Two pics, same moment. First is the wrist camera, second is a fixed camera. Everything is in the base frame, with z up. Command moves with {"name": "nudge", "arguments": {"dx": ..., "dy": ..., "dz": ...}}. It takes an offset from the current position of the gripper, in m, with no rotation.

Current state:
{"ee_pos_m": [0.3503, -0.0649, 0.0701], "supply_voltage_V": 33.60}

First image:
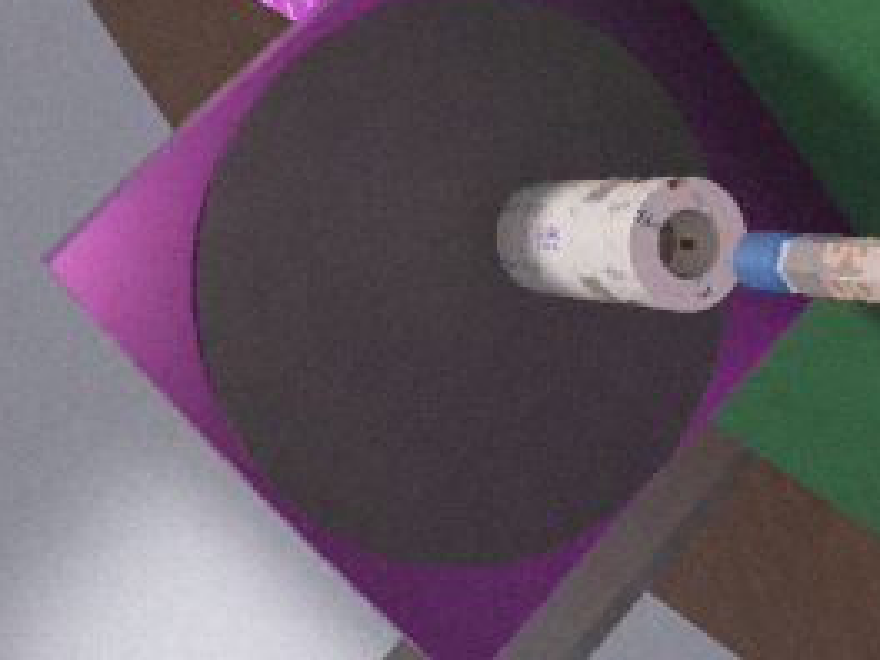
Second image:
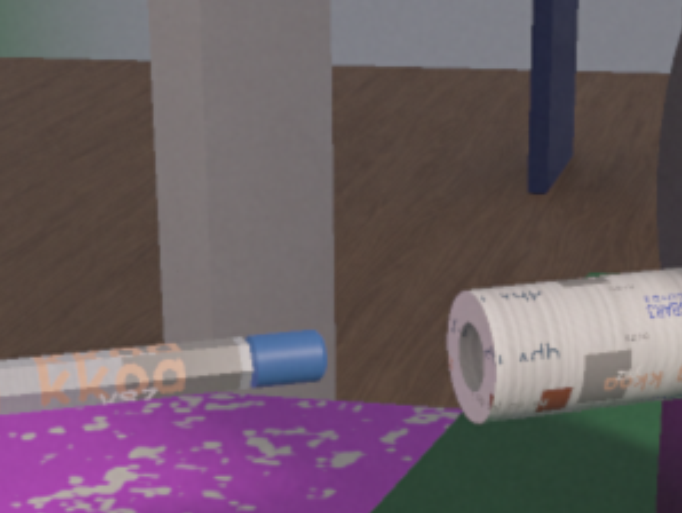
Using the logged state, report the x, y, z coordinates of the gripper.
[0.3503, -0.0649, 0.0701]
